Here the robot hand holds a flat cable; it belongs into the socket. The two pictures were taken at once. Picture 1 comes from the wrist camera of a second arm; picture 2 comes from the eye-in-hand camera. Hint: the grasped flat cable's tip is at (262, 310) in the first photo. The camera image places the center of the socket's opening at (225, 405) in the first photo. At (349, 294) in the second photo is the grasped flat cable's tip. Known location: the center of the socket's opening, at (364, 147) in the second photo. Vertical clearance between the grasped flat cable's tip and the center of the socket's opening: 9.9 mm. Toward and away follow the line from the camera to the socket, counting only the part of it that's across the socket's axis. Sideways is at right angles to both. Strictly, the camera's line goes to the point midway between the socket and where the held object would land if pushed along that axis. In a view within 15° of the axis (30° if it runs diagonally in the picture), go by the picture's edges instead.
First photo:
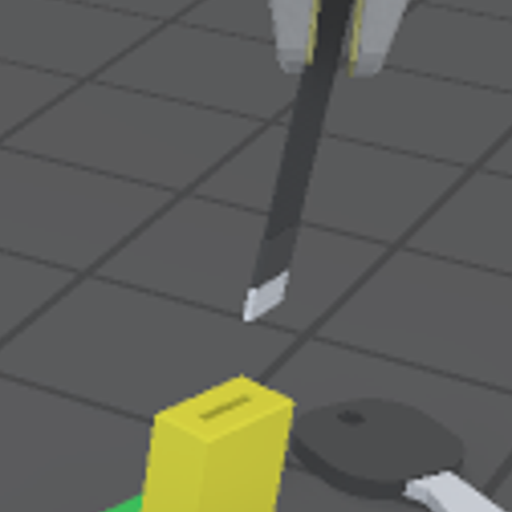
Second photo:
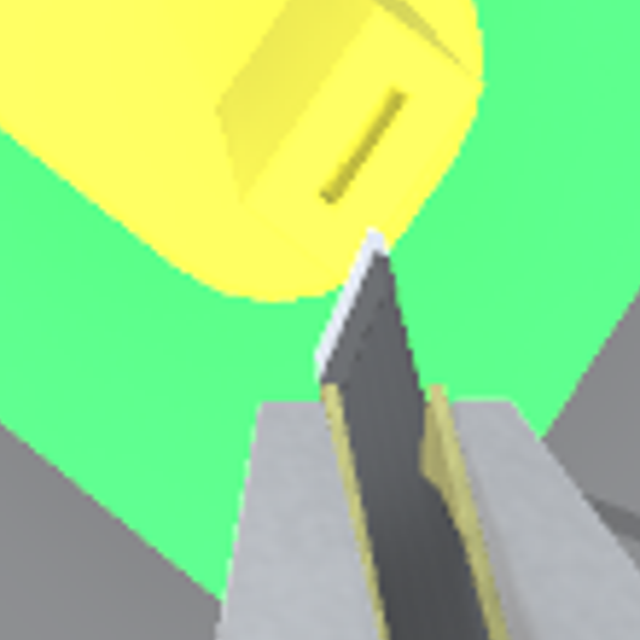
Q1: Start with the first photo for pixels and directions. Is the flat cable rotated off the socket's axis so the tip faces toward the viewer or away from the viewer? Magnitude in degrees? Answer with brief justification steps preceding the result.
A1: Tip at (262, 310)
30 mm back along its center line: (322, 57)
If it were straight, that would be at (305, 58)
The difference has a component of 2.8 px away from the viewer
At about 3.43 px/mm, that's 2.8 / 3.43 = 0.8 mm
Its rear end leans asin(0.8 / 30) = 2° that way, so its tip points toward the viewer
Answer: toward, 2 degrees
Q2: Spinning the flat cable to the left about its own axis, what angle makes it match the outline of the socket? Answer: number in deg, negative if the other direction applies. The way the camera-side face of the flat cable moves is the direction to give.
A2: +11
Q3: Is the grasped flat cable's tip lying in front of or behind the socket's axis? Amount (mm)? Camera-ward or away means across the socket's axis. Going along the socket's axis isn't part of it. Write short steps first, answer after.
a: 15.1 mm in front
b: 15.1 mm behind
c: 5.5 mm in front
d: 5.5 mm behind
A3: The first photo: tip at (262, 310), socket at (225, 405)
The second photo: tip at (349, 294), socket at (364, 147)
Let g be the gap along the axis, d the offset away from the first photo's camera, and s the offset to the right in the first photo
s ≈ 2.3 mm
In the first photo it looks 11.3 mm out along the axis: 0.87 g + 0.49 d = 11.3
In the second photo it looks 6.1 mm out along the axis: 0.25 g + 0.85 d - 0.47 s = 6.1
Solving: g = 9.9 mm, d = 5.5 mm
Answer: d
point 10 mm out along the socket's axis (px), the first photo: (238, 328)
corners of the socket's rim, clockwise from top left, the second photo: (393, 86), (409, 99), (334, 209), (317, 196)
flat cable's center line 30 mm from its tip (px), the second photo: (398, 540)
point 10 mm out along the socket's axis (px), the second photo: (387, 190)
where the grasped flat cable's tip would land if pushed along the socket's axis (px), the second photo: (329, 243)
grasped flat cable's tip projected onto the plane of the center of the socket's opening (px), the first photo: (249, 385)
